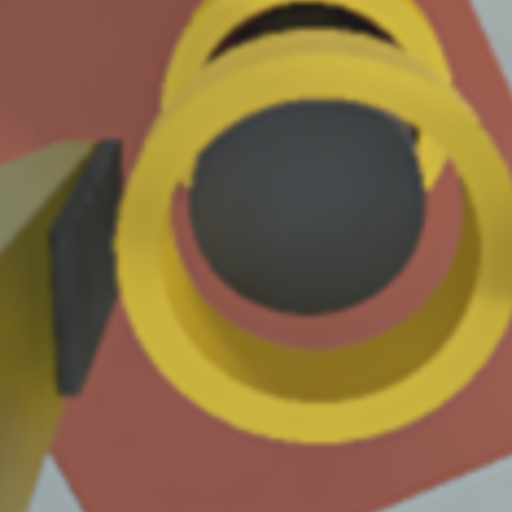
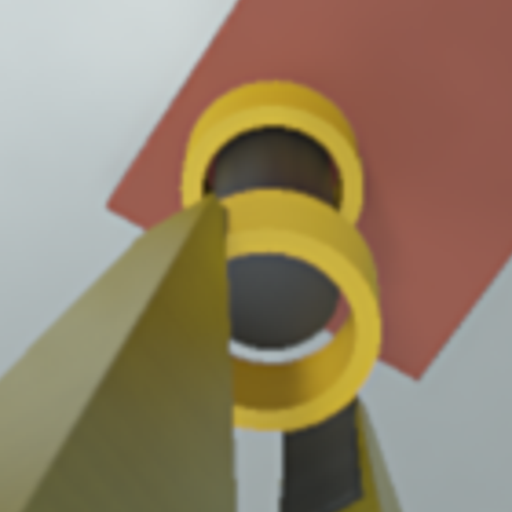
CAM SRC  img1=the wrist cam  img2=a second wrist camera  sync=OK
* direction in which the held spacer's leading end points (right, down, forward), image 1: [-0.03, -0.24, 0.97]
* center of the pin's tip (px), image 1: (307, 204)

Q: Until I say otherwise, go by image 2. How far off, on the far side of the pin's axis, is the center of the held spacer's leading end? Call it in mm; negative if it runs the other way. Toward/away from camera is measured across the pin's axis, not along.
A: -0.8

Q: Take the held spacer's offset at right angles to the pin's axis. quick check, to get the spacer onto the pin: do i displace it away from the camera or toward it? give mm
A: away from the camera, 0.8 mm
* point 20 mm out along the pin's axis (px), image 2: (270, 367)
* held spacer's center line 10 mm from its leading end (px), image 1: (320, 245)
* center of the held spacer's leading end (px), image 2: (270, 287)
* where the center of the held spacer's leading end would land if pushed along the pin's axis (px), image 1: (316, 209)
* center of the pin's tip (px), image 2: (271, 290)

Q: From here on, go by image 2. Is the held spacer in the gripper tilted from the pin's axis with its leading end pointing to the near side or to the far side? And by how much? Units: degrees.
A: 0°

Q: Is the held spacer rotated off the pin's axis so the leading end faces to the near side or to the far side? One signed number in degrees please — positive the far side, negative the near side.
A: 0
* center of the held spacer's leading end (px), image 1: (316, 211)
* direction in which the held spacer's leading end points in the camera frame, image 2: [-0.01, -0.31, 0.95]
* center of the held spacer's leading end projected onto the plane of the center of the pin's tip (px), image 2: (270, 285)

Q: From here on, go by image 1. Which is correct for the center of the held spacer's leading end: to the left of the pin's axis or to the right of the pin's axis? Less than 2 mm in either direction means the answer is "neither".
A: neither

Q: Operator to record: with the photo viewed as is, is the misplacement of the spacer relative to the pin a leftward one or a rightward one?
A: Rightward
